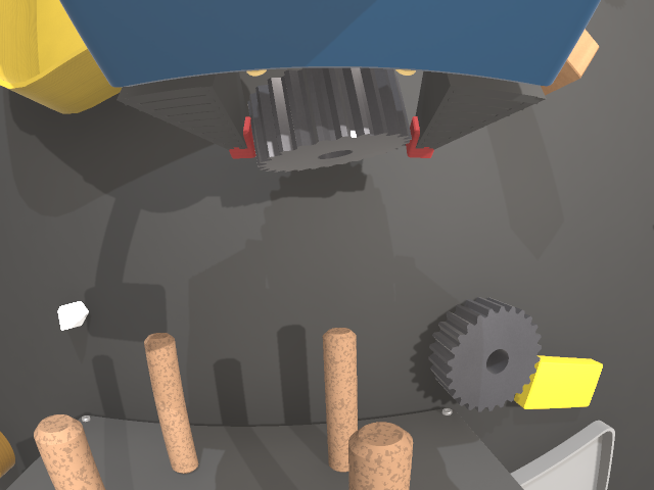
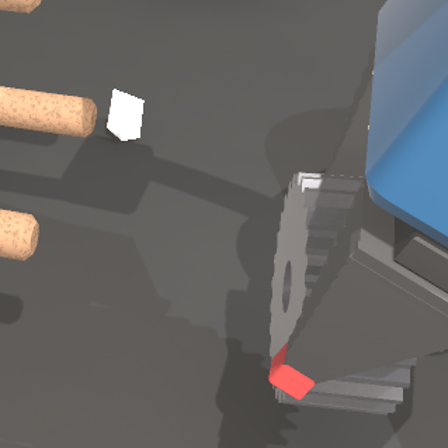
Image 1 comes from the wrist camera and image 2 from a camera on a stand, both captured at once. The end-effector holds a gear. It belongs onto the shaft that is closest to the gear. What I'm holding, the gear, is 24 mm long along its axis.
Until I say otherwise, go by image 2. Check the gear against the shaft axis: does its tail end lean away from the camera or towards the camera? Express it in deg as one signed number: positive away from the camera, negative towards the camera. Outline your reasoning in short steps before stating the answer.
If it were straight, the gear would be seen about 92° from end-on
It's seen about 98° from end-on
Its tail end leans 98 - 92 = 6° away from the camera, so its leading end points towards the camera
Answer: 6

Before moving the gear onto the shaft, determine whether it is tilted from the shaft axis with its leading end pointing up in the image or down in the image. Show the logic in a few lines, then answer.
Leading end at (286,286)
10 mm back along its center line: (330,290)
If it were straight, that would be at (330,294)
The difference has a component of 3.7 px up in the image
At about 4.25 px/mm, that's 3.7 / 4.25 = 0.9 mm
Its tail end leans asin(0.9 / 10) = 5° that way, so its leading end points down in the image
Answer: Down

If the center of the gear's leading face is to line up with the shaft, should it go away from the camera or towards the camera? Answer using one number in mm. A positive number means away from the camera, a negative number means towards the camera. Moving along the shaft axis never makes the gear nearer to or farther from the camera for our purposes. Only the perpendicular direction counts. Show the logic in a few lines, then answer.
Image 2: leading end at (286,286), shaft at (34,238)
Image 1: leading end at (335,154), shaft at (339,330)
Let g be the gap along the axis, d the offset away from image 2's camera, and s the offset downward in image 2
s ≈ 0.8 mm
In image 2 it looks 61.1 mm out along the axis: 0.98 g + 0.21 d = 61.1
In image 1 it looks 1.1 mm across the axis (right is positive): -0.87 d + 0.5 s = 1.1
Solving: g = 62.5 mm, d = -0.8 mm
Answer: 0.8
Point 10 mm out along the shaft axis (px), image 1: (338,304)
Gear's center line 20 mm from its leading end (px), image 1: (325,101)
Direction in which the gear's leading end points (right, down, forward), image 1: [0.18, 0.98, 0.08]
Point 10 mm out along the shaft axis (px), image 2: (72,245)
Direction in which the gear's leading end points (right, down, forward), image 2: [-0.98, -0.08, 0.17]
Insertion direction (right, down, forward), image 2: [-0.95, -0.16, 0.28]
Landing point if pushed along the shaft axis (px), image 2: (33,241)
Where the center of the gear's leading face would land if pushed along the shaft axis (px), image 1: (342,330)

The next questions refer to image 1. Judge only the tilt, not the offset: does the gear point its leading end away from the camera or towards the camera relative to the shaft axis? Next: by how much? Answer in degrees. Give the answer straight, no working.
Away, 1°

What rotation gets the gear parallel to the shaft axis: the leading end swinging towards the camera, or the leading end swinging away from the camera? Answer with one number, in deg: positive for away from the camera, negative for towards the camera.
-1

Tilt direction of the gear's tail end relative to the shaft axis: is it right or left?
Left

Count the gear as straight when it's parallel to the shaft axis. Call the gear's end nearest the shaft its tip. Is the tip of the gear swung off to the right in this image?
Yes.
